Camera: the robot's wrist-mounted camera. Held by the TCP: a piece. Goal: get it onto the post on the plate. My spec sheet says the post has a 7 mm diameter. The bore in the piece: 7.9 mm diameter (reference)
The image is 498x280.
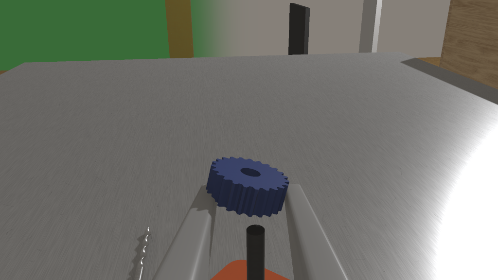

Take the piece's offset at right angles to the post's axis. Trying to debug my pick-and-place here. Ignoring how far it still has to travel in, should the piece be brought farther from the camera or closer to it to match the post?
Closer
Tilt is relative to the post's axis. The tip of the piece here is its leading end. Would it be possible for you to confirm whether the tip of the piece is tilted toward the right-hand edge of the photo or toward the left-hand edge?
It is tilted toward the left-hand edge.
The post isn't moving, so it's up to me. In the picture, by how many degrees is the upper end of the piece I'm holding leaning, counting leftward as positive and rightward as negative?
-13°
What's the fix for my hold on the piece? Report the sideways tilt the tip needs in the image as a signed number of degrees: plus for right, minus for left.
13°
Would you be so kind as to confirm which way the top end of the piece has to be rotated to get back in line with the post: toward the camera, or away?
Toward
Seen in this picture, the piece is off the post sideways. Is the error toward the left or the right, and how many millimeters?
Toward the left, 4 mm
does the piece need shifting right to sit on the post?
yes
